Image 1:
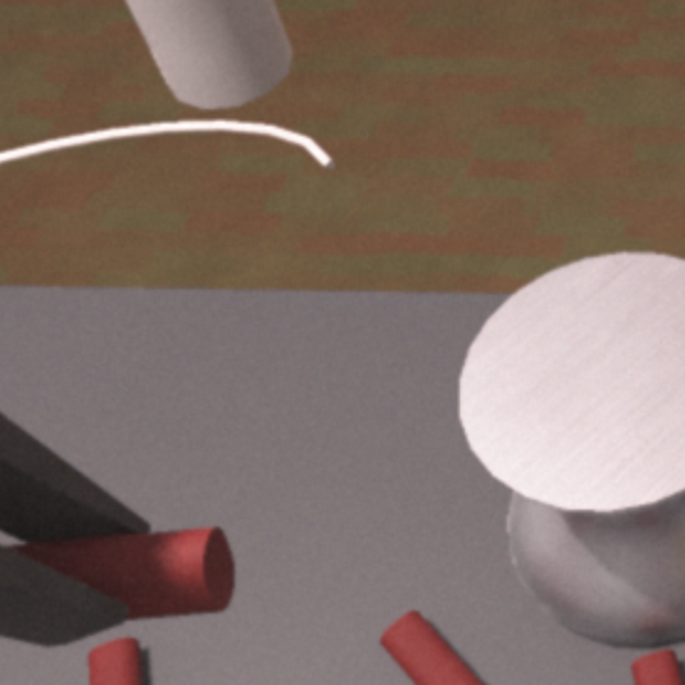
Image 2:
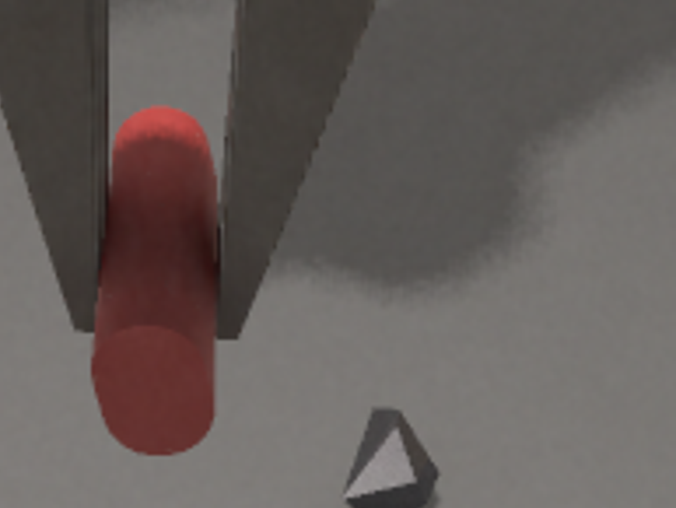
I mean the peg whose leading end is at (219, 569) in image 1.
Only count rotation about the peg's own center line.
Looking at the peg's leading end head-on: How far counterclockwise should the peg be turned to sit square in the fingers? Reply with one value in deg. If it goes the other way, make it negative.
15

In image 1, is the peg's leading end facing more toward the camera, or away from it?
toward

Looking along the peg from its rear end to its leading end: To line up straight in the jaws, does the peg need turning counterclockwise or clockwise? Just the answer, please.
clockwise
